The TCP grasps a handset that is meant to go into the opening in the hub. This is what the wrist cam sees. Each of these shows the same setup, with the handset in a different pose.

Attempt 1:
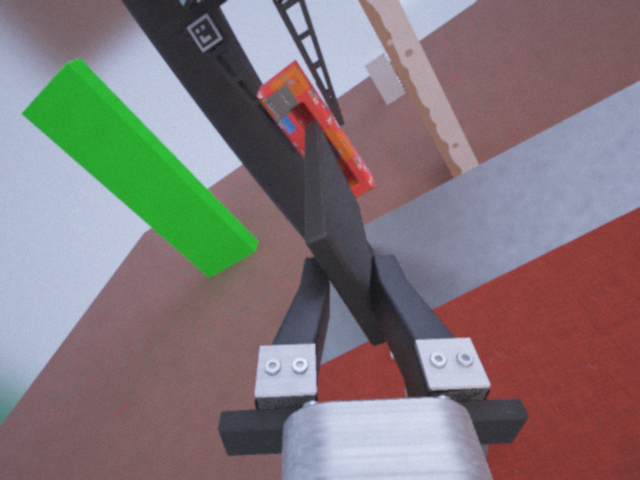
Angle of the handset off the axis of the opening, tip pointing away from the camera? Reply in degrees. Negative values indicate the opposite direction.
-0.5

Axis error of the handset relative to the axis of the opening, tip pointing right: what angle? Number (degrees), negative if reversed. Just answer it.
1.1

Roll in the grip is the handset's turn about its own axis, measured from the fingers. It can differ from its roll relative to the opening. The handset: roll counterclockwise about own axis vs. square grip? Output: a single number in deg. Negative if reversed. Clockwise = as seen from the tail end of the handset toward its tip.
25.1

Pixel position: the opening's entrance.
[327, 149]

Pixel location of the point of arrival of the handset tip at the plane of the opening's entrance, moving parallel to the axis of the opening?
[331, 160]

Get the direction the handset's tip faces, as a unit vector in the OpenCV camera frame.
[-0.04, -0.60, 0.80]

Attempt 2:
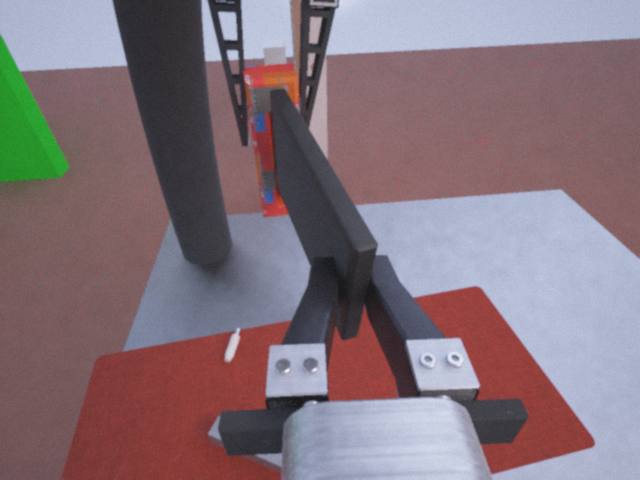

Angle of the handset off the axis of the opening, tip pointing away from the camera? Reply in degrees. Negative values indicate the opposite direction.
-7.2

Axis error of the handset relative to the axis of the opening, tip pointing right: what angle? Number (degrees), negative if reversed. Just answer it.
-8.2

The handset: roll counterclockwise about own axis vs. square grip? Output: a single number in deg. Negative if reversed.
-1.9

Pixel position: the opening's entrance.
[281, 163]

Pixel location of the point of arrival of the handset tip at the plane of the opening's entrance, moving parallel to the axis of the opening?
[279, 137]

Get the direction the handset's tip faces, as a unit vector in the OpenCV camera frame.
[-0.33, -0.71, 0.62]

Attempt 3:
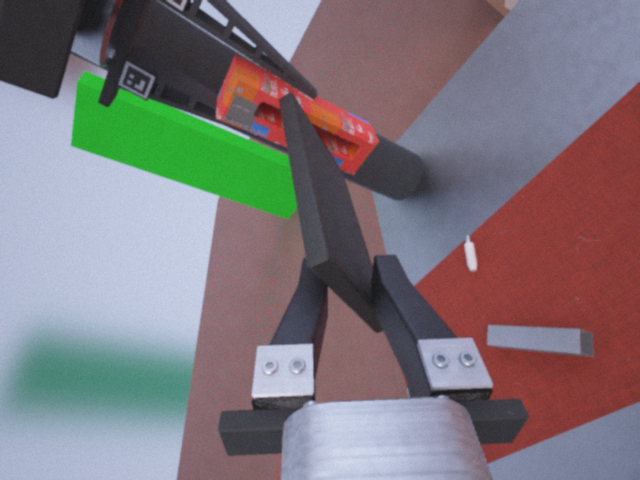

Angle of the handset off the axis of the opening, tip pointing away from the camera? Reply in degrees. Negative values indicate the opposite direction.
-0.7

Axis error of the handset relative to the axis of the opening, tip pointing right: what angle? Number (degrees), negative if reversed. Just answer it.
0.4

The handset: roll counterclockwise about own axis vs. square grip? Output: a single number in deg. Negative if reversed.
27.4

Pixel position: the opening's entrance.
[310, 133]

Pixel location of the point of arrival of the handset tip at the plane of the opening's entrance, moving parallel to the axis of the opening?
[313, 138]

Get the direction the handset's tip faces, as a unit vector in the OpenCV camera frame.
[-0.16, -0.74, 0.65]

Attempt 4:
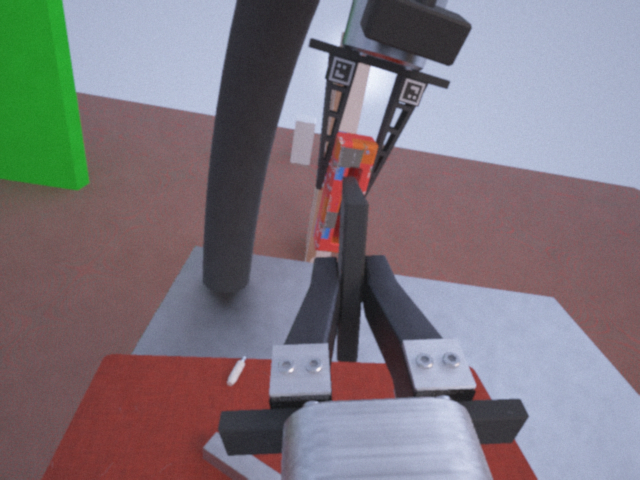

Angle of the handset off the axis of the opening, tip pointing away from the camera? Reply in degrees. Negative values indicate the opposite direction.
20.2

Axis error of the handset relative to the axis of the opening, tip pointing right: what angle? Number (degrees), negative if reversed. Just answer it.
1.7

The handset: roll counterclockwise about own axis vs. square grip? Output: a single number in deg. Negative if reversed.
-3.8

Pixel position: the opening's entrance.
[345, 208]

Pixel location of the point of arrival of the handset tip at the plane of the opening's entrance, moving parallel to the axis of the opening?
[339, 200]

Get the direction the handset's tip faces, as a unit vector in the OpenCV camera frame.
[0.05, -0.25, 0.97]

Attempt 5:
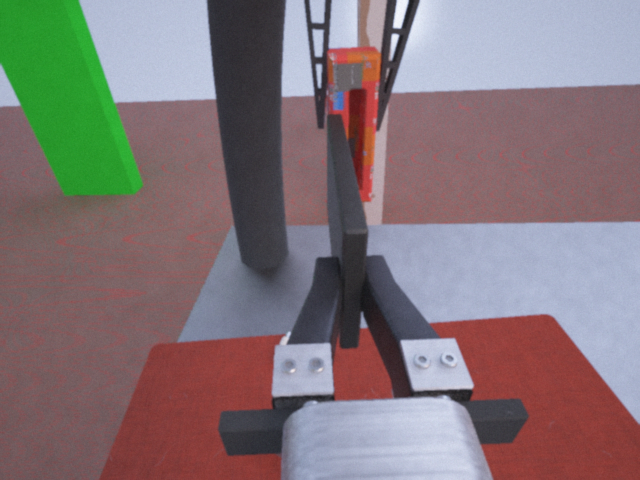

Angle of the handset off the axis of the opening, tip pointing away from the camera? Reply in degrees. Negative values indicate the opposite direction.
-0.7

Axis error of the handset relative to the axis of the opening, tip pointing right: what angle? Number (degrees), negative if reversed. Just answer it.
0.3

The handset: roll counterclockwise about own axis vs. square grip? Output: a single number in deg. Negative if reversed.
0.0

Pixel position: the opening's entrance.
[355, 145]

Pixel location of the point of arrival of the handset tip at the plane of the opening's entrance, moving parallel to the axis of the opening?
[333, 160]

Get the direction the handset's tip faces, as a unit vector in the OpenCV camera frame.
[-0.03, -0.62, 0.79]

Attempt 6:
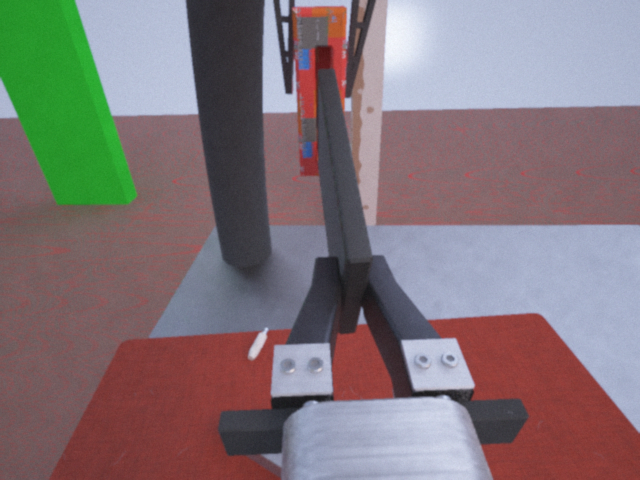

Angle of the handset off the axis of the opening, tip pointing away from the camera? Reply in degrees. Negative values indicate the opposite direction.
-20.5

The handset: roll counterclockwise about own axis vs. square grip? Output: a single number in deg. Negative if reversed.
-0.5

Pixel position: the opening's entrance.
[324, 109]

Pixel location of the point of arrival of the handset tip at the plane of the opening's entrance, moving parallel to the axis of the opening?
[324, 116]

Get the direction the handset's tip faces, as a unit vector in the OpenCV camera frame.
[-0.09, -0.82, 0.57]
